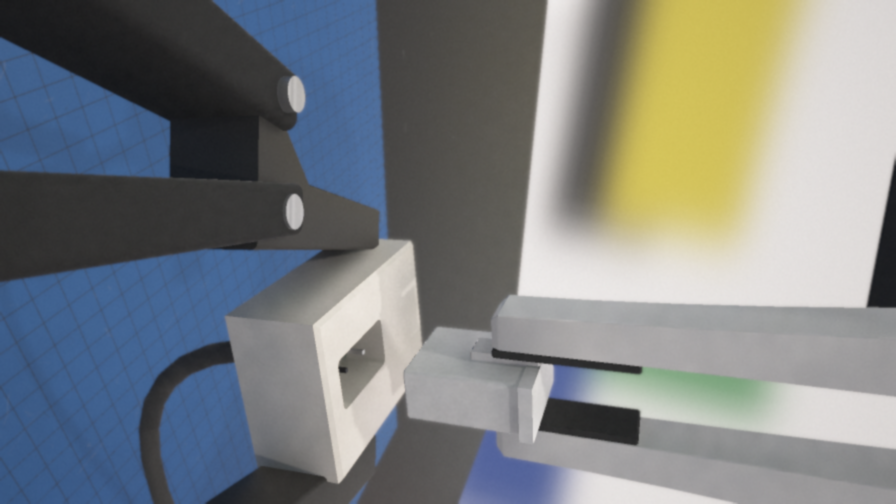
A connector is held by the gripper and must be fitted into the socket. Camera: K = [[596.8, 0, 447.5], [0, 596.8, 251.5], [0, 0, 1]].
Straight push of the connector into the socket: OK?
Yes. It's lined up and straight, so push it straight in.

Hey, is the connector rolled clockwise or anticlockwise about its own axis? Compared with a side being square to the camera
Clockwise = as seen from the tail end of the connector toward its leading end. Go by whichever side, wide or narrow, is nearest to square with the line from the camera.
Anticlockwise

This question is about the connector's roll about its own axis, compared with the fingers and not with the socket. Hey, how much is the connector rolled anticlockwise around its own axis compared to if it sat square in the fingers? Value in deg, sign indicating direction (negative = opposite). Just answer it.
0
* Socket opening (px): (363, 362)
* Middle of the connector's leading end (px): (422, 369)
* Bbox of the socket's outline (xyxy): [337, 317, 385, 412]
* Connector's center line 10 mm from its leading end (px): (482, 377)
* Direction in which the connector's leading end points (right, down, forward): [-0.94, -0.05, 0.33]

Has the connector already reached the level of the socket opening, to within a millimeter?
No
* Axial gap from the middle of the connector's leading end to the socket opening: 10.6 mm
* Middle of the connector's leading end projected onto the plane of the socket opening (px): (363, 362)
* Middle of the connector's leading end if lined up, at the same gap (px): (422, 369)
